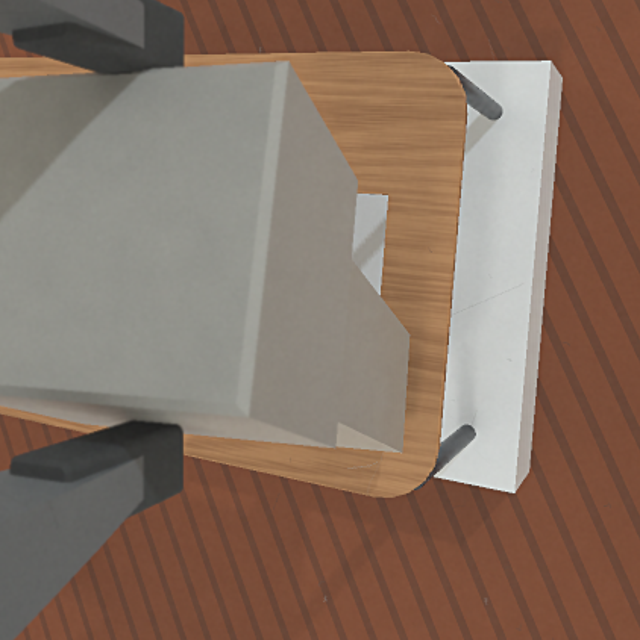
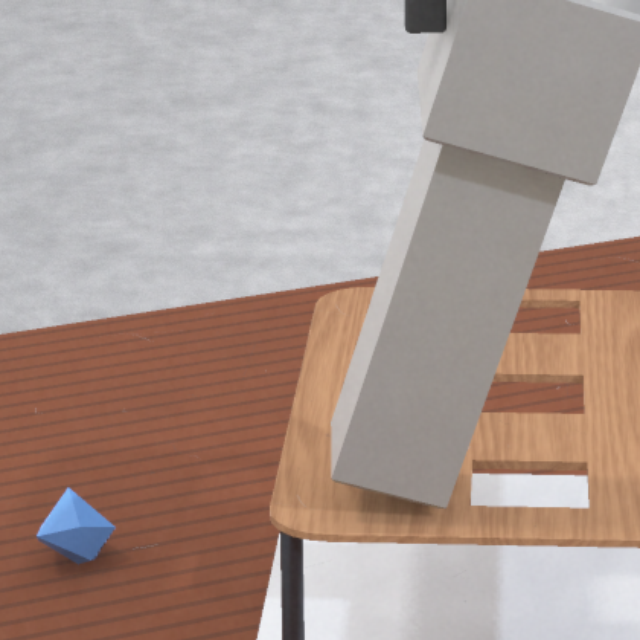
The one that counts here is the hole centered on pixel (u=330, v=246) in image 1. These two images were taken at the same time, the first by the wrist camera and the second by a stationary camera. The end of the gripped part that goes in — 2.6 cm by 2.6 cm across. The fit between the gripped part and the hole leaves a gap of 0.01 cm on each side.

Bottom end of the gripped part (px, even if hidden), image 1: [349, 389]
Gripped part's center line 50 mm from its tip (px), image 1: [287, 348]
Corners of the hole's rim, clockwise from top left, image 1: [285, 188], [388, 194], [379, 307], [276, 295]
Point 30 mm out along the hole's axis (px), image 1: [278, 245]
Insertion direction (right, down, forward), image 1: [0.44, 0.02, 0.90]
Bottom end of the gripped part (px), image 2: [386, 468]
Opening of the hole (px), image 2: [529, 483]
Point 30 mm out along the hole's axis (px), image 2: [532, 357]
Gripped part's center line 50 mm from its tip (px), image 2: [455, 269]
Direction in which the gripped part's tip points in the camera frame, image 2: [-0.29, 0.82, 0.50]
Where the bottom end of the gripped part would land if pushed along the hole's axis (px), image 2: [386, 498]
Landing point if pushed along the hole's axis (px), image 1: [360, 384]
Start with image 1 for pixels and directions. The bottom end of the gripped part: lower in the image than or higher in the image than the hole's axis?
Lower
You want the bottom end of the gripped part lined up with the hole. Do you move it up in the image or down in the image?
Up
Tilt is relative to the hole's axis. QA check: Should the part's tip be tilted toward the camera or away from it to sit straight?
The tip should be tilted 10° toward the camera.
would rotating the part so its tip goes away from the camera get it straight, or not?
no
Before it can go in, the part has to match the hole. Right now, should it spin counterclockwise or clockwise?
clockwise
